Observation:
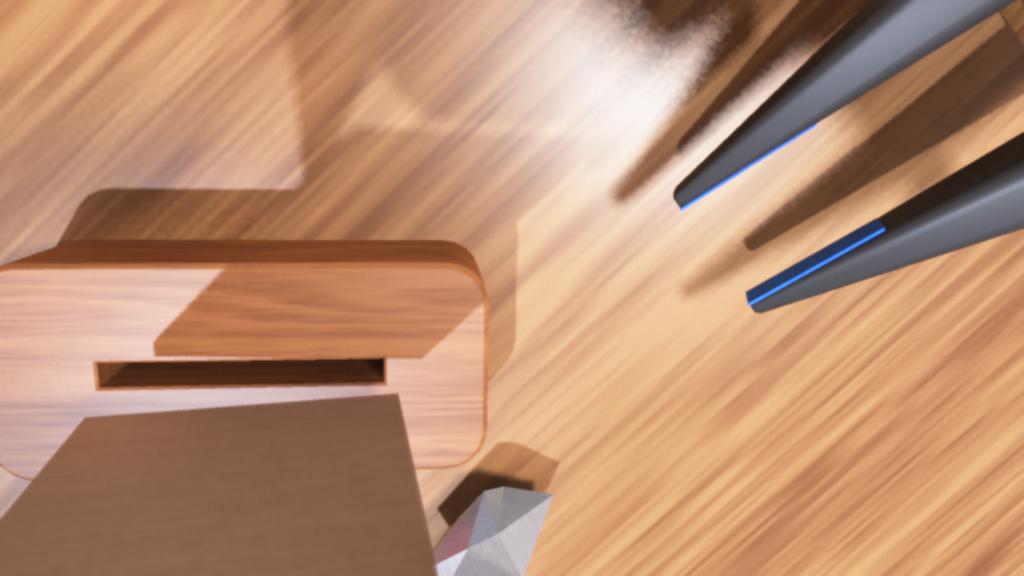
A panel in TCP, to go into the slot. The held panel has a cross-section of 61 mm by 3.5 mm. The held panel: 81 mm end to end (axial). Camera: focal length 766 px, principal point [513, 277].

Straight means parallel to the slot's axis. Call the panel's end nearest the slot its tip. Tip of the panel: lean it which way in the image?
Right

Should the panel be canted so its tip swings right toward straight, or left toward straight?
Right

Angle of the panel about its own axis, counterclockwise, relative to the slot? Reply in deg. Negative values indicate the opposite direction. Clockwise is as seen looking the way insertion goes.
+1

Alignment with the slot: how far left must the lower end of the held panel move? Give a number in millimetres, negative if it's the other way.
+5

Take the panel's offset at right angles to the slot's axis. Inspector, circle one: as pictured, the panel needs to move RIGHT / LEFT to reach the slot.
Left

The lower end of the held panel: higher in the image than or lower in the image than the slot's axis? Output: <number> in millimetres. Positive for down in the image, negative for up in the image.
+2

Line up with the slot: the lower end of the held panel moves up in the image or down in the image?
Up
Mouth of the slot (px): [243, 373]
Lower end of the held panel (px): [248, 412]
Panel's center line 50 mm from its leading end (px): [210, 542]
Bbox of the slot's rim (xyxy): [95, 358, 384, 388]
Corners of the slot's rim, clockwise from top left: [95, 363], [384, 358], [384, 383], [98, 388]
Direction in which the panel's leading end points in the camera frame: [-0.22, -0.20, 0.95]
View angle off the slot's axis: 23°
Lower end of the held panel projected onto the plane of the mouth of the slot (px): [267, 381]
